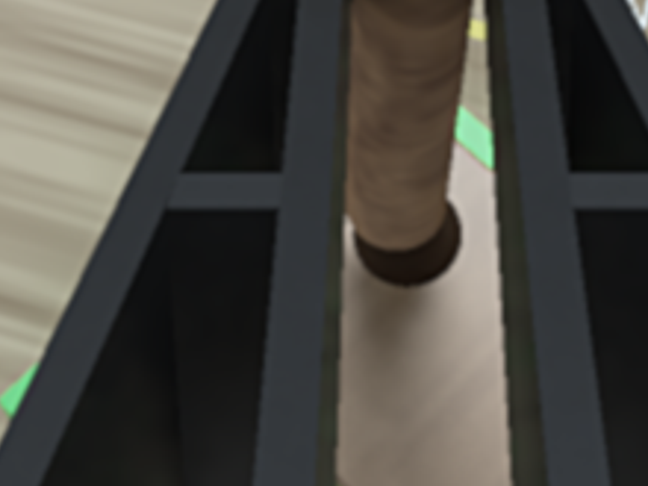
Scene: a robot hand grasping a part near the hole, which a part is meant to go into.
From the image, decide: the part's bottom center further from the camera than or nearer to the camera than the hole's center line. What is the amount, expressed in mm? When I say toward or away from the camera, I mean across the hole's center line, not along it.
0.0 mm
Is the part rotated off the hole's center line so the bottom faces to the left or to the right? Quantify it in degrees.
Left, 2°
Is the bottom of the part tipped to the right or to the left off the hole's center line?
Left
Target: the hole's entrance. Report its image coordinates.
x=407, y=233
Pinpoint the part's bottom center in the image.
x=395, y=199
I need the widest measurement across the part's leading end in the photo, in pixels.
103 px
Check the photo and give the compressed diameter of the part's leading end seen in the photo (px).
98 px
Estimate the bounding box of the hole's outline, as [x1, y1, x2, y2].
[353, 180, 462, 287]
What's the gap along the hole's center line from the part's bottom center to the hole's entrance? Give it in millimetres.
10.1 mm
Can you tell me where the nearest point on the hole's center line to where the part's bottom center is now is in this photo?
x=407, y=199
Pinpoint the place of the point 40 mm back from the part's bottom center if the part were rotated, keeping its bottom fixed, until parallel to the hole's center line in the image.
x=394, y=34
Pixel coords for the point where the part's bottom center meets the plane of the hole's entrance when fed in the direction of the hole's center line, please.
x=395, y=233
